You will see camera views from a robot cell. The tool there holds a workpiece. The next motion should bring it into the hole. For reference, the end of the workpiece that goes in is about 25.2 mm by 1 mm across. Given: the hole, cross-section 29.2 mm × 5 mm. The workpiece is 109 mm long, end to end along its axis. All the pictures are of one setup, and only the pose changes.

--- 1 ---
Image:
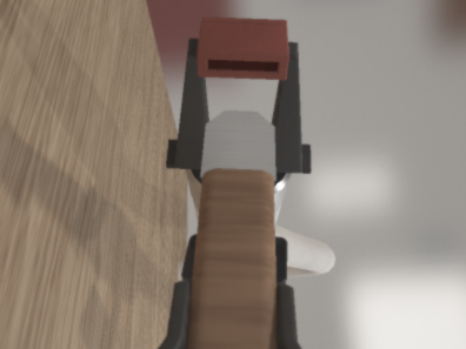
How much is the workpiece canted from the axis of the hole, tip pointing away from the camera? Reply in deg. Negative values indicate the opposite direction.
0

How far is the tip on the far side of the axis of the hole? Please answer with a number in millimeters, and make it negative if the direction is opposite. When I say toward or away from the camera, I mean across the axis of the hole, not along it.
0.0

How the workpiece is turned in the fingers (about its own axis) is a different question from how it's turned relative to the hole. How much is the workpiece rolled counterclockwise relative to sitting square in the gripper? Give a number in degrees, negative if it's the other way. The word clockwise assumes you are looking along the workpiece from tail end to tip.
0
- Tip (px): [240, 111]
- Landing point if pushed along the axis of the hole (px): [242, 66]

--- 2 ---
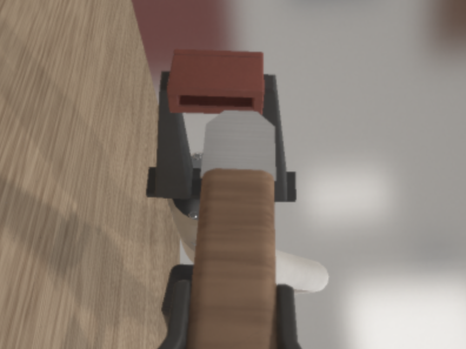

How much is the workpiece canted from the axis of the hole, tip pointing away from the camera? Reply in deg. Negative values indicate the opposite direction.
-1

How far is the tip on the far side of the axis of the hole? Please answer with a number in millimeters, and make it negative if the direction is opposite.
-3.0

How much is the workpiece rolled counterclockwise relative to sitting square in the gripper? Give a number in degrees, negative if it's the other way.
0
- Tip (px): [240, 111]
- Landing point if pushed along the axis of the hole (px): [241, 97]

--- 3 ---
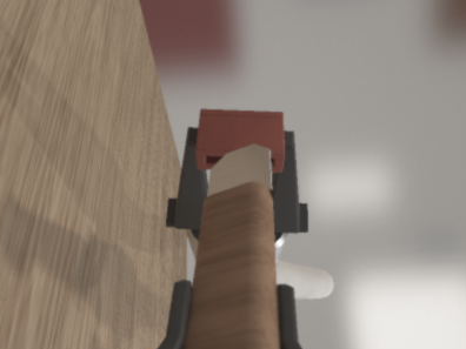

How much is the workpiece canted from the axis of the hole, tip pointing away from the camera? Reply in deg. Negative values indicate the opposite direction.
+15

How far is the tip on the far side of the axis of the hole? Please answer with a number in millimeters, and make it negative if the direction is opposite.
-9.6

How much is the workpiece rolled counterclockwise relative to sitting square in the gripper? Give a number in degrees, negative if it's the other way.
+26
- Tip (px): [240, 149]
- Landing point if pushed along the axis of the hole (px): [240, 146]

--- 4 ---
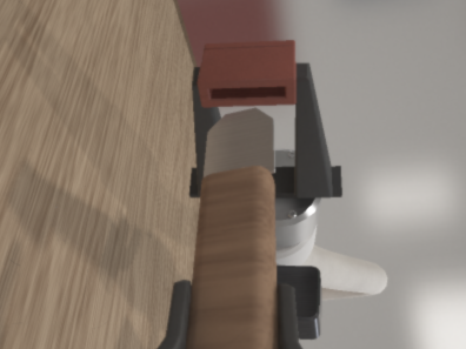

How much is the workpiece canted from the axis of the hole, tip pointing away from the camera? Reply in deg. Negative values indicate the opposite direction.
-1

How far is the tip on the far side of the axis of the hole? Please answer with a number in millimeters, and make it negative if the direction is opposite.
+2.0

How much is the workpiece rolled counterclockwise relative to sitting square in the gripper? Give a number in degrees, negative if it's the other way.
+19
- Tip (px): [240, 111]
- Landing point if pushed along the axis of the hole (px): [242, 97]

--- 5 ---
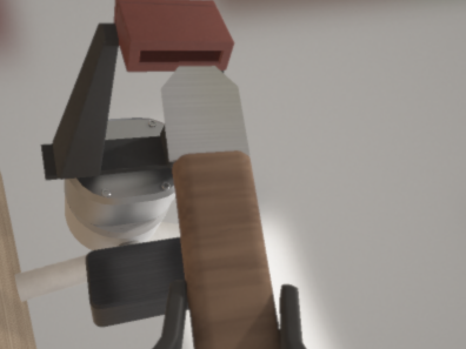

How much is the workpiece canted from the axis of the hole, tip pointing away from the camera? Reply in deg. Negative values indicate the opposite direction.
-13

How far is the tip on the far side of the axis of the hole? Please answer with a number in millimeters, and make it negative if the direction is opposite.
-4.1

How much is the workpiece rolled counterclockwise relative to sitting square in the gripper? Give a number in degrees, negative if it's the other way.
-12
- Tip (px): [197, 66]
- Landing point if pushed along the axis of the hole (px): [188, 45]

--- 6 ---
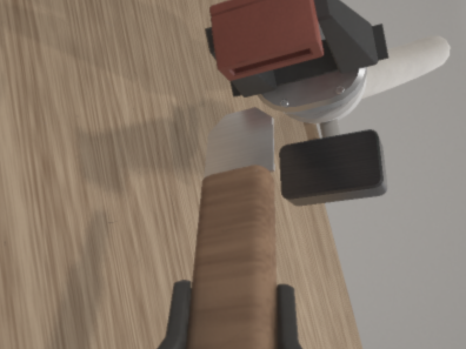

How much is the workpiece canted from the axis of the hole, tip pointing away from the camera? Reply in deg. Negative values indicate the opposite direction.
+28

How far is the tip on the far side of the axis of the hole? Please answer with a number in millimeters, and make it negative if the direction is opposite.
+8.4

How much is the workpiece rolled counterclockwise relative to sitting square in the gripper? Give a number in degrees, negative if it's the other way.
+23
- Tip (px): [240, 111]
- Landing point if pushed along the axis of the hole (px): [236, 78]
